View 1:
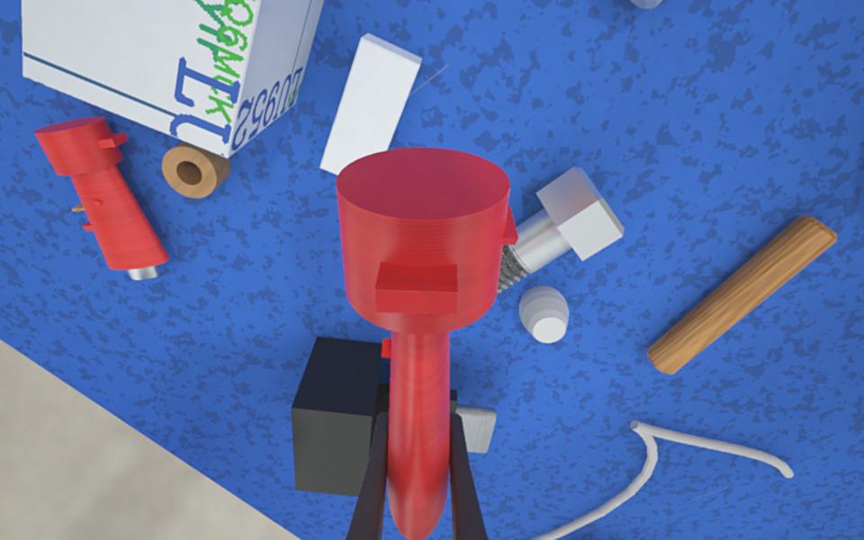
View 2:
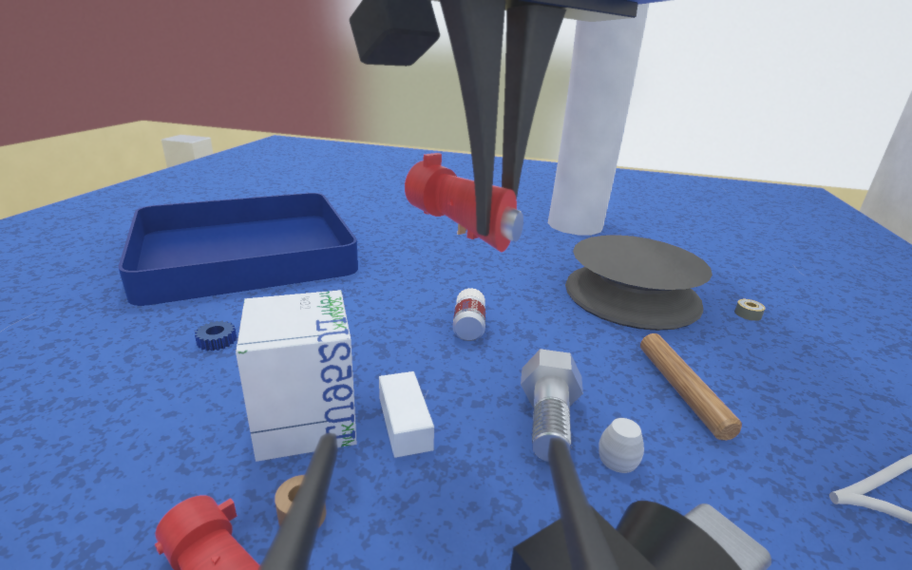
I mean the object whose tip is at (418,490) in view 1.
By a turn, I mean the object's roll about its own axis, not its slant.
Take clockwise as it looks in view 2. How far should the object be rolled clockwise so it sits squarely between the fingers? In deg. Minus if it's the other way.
1.7
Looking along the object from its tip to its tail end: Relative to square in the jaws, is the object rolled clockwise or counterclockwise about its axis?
Counterclockwise
